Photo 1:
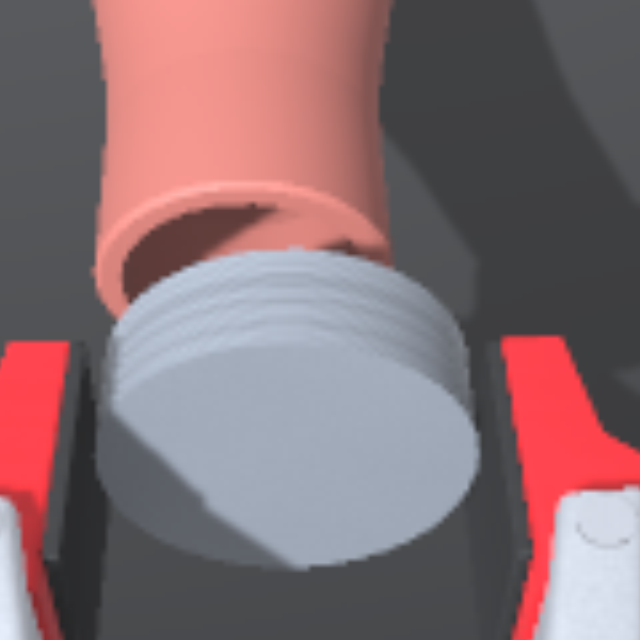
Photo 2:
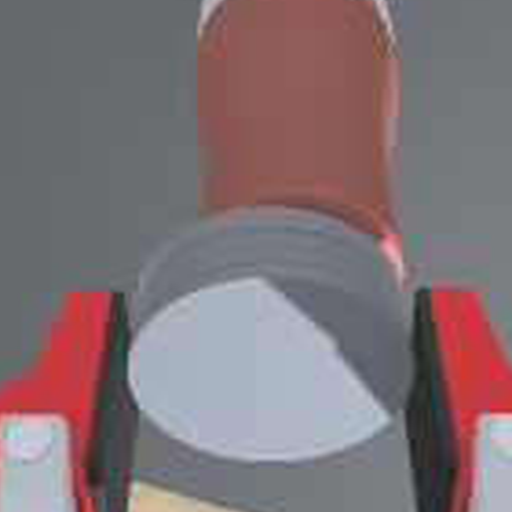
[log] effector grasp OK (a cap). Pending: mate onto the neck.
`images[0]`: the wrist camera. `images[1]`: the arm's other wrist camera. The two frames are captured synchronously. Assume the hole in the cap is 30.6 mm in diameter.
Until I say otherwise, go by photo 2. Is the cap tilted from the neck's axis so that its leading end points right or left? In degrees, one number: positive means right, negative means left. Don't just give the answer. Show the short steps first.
Leading end at (270, 302)
10 mm back along its center line: (270, 368)
If it were straight, that would be at (269, 362)
The difference has a component of 1.6 px right
At about 8.35 px/mm, that's 1.6 / 8.35 = 0.2 mm
Its back end leans asin(0.2 / 10) = 1° that way, so its leading end points left
Answer: -1
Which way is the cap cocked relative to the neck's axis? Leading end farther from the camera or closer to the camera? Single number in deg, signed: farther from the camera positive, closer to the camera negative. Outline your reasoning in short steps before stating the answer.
If it were straight, the cap would be seen about 43° from end-on
It's seen about 49° from end-on
Its back end leans 49 - 43 = 6° farther from the camera, so its leading end points closer to the camera
Answer: -6
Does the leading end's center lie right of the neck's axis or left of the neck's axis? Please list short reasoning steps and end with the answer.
Leading end at (270, 302), neck at (298, 276)
Gap along the axis ≈ 8.4 mm
Pushed straight on, it lands at (270, 257)
Its miss has a component of 28.0 px left
Scale that way ≈ 7.31 px/mm
Offset = 28.0 / 7.31 = 3.8 mm
Answer: Left
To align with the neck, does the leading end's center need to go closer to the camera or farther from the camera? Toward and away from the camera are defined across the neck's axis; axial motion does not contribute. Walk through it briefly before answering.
Photo 2: leading end at (270, 302), neck at (298, 276)
Photo 1: leading end at (286, 373), neck at (244, 283)
Let g be the gap along the axis, d the offset away from photo 2's camera, and s the offset to the right in photo 2
s ≈ -3.8 mm
In photo 2 it looks 3.1 mm out along the axis: 0.67 g + 0.74 d + 0.02 s = 3.1
In photo 1 it looks 8.6 mm out along the axis: 0.79 g - 0.61 d + 0.01 s = 8.6
Solving: g = 8.4 mm, d = -3.3 mm
Answer: Farther
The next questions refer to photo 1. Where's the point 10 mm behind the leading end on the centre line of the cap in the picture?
(286, 457)
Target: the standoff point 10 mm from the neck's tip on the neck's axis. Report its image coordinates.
(244, 368)
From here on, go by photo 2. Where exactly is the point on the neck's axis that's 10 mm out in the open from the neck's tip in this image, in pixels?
(299, 330)
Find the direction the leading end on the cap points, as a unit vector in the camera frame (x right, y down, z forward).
[0.00, -0.54, 0.84]
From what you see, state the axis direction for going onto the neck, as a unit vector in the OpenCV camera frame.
[0.03, -0.44, 0.90]
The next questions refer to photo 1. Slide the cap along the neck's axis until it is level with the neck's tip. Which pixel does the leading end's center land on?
(284, 302)
